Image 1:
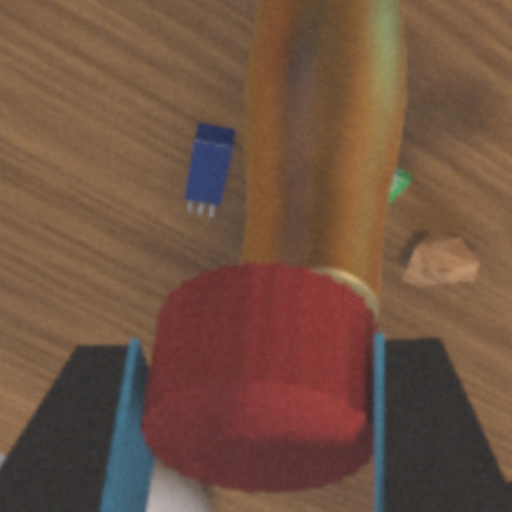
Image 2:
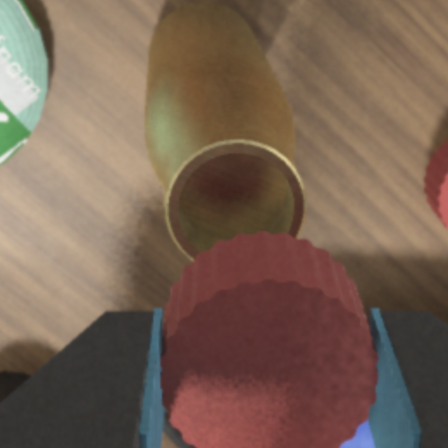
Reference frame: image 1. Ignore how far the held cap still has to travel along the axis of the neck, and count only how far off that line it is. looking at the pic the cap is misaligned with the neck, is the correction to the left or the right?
to the right
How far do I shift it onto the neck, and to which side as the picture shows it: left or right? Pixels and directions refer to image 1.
5.3 mm to the right
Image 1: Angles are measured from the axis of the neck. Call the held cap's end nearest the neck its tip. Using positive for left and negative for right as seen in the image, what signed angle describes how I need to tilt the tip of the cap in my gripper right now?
-3°
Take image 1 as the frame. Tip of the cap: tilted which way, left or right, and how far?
3° to the left
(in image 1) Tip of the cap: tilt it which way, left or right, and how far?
3° to the right
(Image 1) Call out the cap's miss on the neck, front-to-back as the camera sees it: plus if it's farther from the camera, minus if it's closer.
-12.7 mm
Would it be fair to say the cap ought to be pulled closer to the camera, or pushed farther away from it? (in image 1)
pushed
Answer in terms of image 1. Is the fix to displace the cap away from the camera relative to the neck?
Yes
